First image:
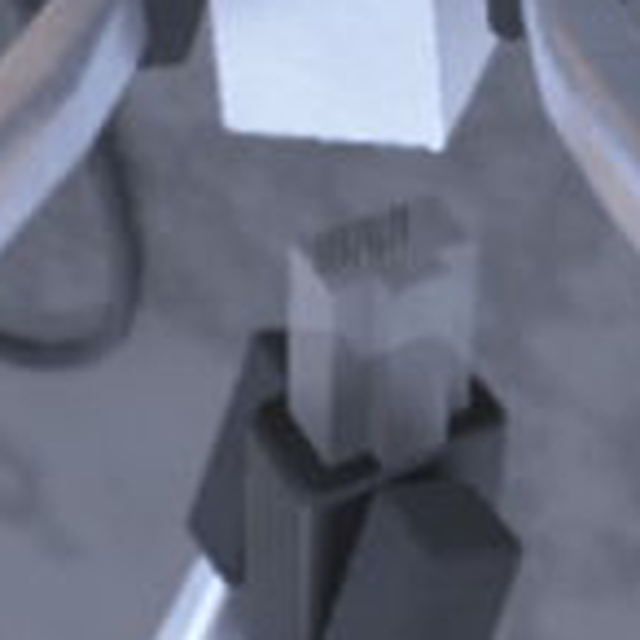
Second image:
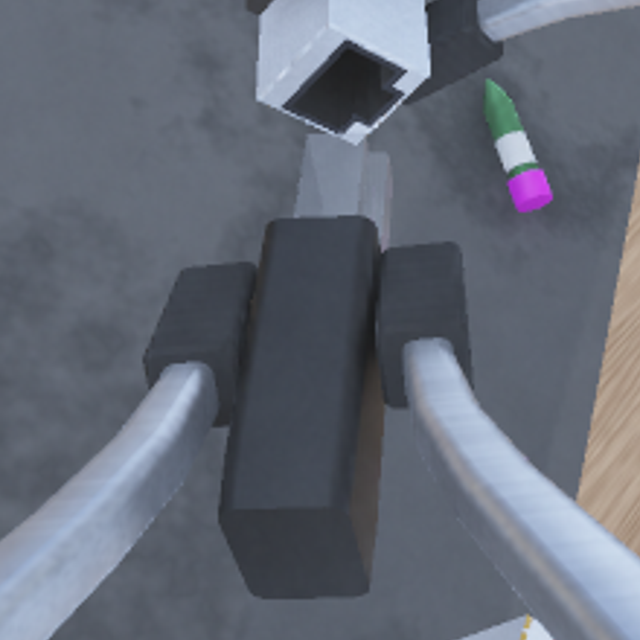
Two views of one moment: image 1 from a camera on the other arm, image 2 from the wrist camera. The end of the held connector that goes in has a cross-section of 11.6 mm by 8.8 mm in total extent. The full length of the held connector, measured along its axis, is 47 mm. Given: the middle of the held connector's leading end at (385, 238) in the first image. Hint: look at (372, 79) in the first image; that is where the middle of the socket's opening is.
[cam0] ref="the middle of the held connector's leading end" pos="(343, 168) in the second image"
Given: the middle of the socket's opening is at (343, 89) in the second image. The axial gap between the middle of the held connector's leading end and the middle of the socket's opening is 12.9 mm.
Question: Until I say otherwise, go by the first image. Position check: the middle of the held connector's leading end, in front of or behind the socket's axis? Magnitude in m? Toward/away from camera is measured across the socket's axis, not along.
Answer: Behind, 0.0001 m
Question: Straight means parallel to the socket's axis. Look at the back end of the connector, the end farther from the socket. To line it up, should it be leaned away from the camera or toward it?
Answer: Toward it
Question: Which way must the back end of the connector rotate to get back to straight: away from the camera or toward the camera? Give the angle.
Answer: Toward the camera, 2°
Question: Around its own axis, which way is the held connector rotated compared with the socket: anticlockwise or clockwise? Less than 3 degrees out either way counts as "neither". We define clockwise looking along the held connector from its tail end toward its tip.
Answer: Anticlockwise
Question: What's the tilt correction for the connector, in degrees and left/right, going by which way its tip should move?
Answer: 6° left
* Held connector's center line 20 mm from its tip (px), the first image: (376, 465)
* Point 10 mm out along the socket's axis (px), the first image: (384, 203)
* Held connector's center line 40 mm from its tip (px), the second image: (305, 482)
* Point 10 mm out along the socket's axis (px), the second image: (344, 149)
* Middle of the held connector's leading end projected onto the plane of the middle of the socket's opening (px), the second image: (342, 88)
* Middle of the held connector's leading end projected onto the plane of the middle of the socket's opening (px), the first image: (370, 78)
